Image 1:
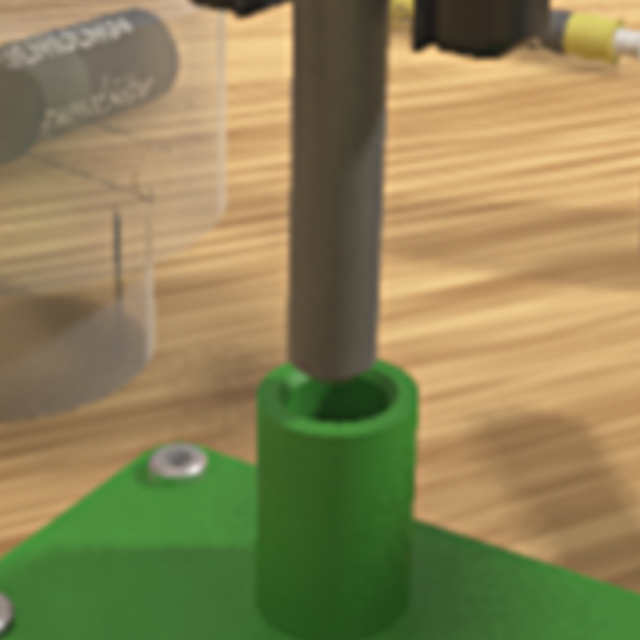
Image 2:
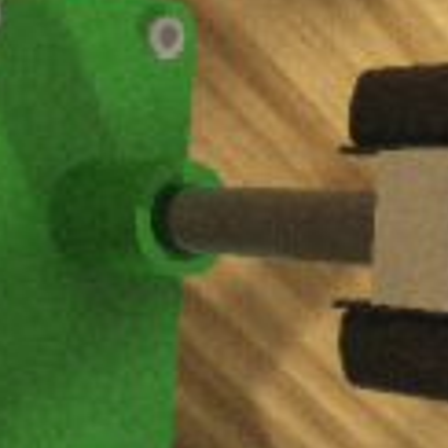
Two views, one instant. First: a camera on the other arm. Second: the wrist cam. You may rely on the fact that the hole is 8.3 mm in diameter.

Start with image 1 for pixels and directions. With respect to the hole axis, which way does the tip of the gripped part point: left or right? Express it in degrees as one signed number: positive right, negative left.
0.0
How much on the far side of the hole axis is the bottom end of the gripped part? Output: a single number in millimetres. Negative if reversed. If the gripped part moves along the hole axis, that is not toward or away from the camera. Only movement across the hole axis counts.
-1.3
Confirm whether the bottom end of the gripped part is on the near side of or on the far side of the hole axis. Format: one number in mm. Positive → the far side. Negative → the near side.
-1.3
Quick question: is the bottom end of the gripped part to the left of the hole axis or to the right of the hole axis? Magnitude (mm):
0.6 mm left
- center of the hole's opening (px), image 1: [338, 392]
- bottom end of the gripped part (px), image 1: [332, 367]
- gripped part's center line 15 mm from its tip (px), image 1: [336, 191]
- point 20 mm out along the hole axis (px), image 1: [345, 160]
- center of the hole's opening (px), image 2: [185, 218]
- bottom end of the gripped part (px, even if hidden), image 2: [189, 219]
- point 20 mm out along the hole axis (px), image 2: [296, 223]
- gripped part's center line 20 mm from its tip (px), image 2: [303, 224]
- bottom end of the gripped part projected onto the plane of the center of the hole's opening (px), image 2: [174, 218]
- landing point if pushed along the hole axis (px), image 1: [331, 400]
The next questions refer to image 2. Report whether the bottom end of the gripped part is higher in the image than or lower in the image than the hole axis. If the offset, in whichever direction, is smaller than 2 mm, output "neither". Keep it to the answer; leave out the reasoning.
neither
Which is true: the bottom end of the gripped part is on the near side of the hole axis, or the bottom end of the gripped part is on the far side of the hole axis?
near side
